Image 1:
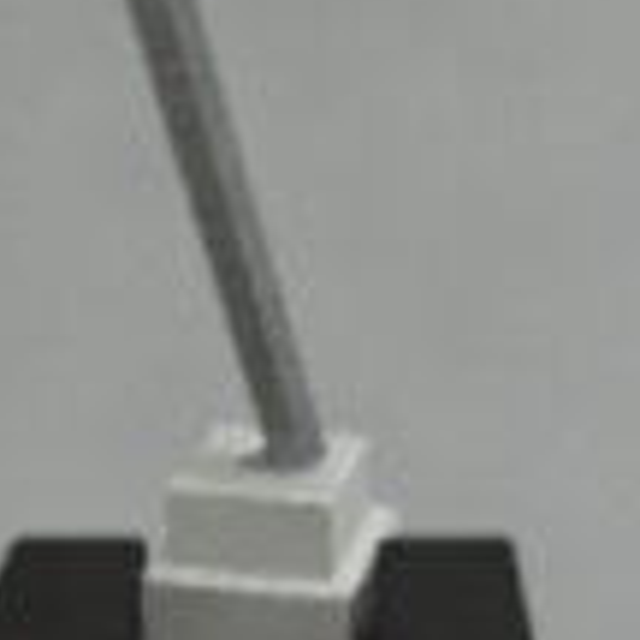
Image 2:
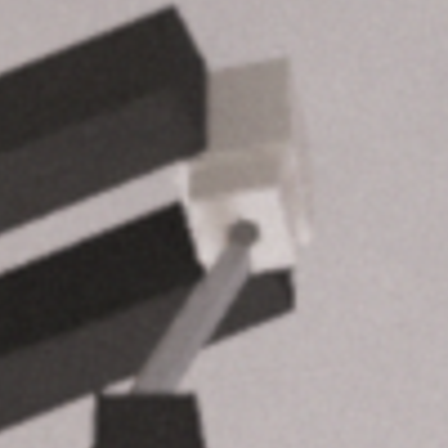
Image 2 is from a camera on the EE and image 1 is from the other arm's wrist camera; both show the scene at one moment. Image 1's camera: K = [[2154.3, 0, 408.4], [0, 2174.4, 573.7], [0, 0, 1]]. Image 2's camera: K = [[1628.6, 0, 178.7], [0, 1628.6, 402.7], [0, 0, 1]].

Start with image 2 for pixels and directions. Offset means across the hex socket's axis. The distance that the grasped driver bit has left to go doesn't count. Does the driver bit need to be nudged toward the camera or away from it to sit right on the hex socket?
Toward it
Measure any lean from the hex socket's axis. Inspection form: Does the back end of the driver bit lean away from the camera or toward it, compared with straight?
The back end leans 4° toward the camera.
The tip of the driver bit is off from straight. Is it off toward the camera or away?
away
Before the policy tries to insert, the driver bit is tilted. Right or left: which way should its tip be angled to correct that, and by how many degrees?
Left, 17 degrees
